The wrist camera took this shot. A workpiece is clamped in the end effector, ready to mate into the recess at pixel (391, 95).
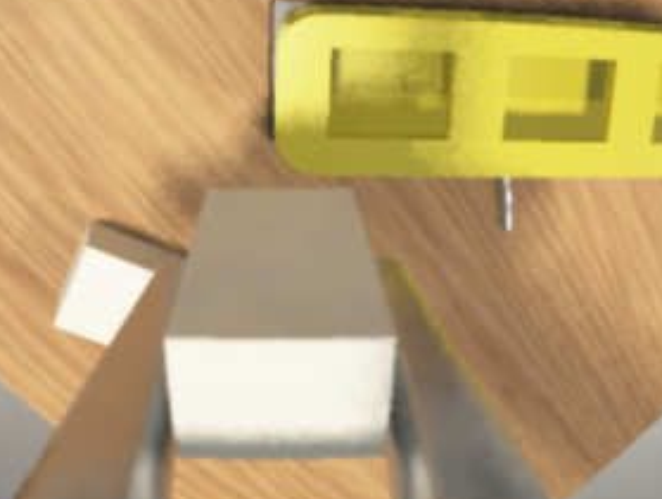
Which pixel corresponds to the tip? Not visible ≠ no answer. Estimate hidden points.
(279, 234)

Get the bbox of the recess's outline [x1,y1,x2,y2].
[327, 47, 456, 140]

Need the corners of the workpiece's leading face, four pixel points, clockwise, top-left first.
(208, 187), (351, 187), (348, 277), (211, 277)

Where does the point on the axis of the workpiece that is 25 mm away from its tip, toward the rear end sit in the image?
(280, 287)

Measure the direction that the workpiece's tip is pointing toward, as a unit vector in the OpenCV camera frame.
[-0.02, -0.23, 0.97]

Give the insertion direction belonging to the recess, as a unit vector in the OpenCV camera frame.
[-0.02, -0.23, 0.97]

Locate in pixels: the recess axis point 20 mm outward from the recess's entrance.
(404, 111)

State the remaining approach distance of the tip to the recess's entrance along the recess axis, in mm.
Unclear when looking along the axis: roughly 24 to 44 mm. A look from the side would settle it.

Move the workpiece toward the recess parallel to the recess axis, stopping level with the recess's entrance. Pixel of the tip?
(279, 176)

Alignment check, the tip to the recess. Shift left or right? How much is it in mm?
35.3 mm right

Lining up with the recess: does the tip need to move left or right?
right

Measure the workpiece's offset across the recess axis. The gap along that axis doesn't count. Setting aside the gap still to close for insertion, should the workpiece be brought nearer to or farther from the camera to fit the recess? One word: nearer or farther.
nearer

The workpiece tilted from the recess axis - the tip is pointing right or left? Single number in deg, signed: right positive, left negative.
0

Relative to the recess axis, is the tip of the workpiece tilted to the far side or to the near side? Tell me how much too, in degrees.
0°
